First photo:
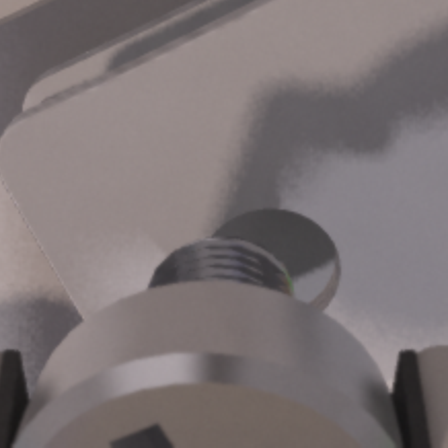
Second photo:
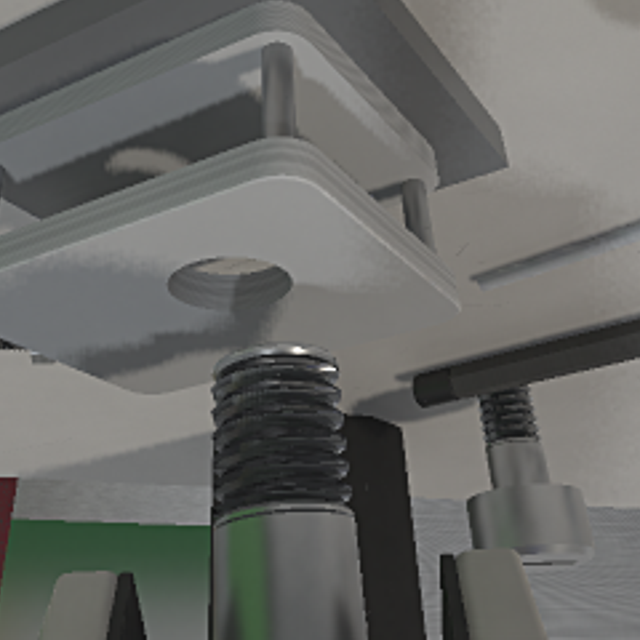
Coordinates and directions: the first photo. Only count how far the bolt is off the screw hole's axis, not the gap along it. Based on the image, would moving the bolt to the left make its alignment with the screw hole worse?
Yes
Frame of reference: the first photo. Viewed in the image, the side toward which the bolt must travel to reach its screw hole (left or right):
Right
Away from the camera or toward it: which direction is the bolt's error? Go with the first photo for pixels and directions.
Toward the camera.
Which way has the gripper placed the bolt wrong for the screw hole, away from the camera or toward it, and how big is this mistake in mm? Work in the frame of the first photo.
Toward the camera, 2.0 mm.
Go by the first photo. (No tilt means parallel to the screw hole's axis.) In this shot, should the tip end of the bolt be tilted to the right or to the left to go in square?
It should be tilted to the left.
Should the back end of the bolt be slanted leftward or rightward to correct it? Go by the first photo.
It should be slanted rightward.
